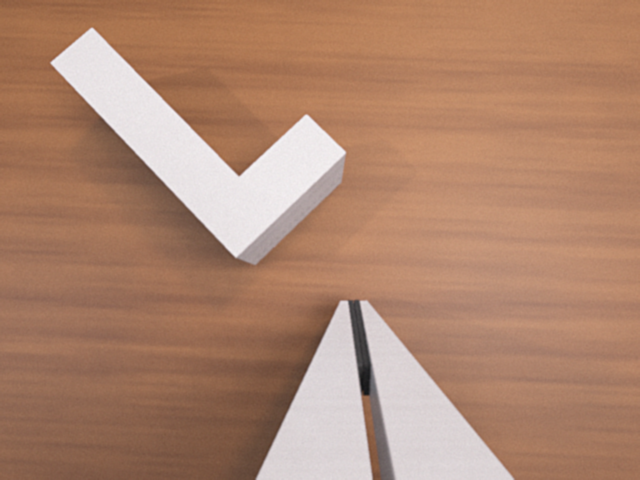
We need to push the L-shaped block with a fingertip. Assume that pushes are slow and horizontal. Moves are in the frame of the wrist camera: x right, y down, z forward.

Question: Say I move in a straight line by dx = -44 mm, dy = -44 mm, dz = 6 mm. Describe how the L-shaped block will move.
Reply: It slides along with almost no turn.

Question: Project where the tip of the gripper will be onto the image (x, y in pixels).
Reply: (230, 187)

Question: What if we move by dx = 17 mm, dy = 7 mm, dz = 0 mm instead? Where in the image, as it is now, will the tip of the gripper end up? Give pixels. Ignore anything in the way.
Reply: (400, 333)

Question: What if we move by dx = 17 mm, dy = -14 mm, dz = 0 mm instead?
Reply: (401, 272)
